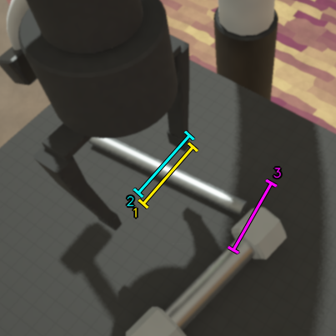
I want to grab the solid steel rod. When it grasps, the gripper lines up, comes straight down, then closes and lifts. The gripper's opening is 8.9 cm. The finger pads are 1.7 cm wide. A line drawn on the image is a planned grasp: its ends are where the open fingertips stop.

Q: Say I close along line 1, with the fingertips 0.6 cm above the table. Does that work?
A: Yes
